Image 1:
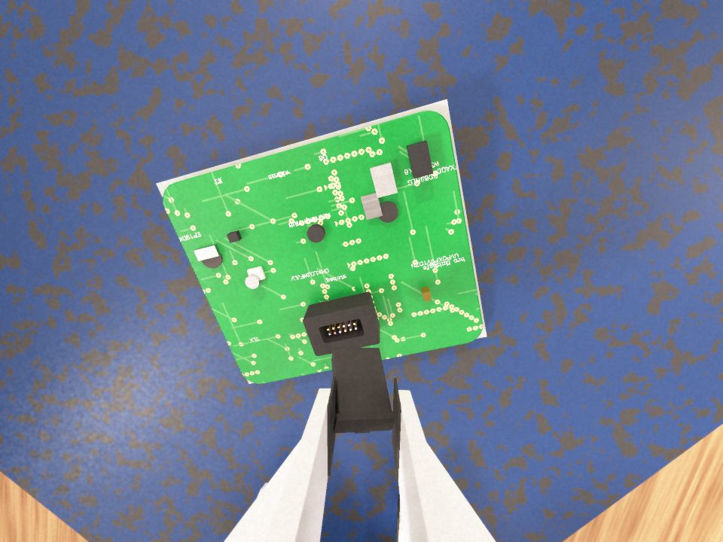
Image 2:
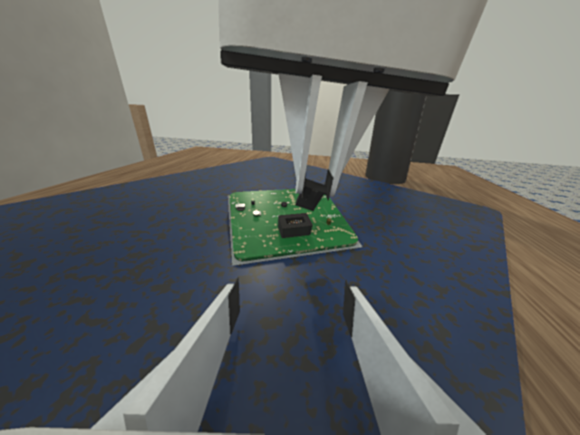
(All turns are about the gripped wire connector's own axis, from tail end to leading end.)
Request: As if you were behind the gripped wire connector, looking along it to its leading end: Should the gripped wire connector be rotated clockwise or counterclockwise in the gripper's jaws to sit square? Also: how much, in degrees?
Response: Counterclockwise, 8.7°
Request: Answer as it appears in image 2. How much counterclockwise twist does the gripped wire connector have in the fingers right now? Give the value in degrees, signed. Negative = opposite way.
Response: -8.7
